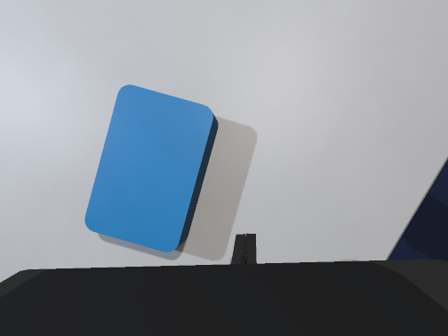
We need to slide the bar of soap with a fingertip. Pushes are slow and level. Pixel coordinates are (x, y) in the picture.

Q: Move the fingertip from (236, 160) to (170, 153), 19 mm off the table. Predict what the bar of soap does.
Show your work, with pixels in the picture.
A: In the picture, it goes mostly left.
The center of mass is at (155, 169).
The push's line passes above the center of mass.
Pushing left, above the center of mass, turns it counterclockwise.
Answer: It slides, and turns counterclockwise by about 20° (seen from above).
